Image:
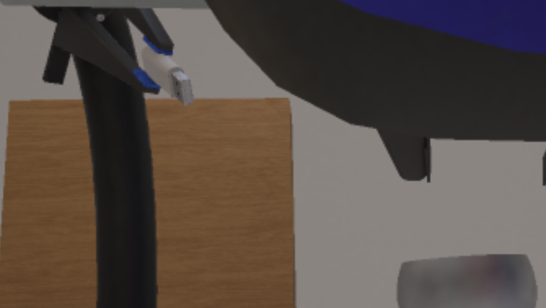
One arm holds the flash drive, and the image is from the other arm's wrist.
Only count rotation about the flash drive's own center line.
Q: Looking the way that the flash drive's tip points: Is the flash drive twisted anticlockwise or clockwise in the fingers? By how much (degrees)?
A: clockwise, 24°
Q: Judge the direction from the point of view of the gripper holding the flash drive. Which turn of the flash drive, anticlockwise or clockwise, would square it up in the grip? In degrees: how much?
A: anticlockwise, 24°
